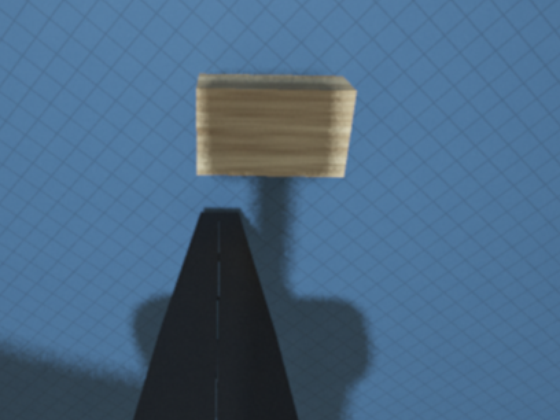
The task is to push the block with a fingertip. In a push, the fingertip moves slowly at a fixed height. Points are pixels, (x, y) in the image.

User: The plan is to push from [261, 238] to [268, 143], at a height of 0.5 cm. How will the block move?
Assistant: It slides along with almost no turn.
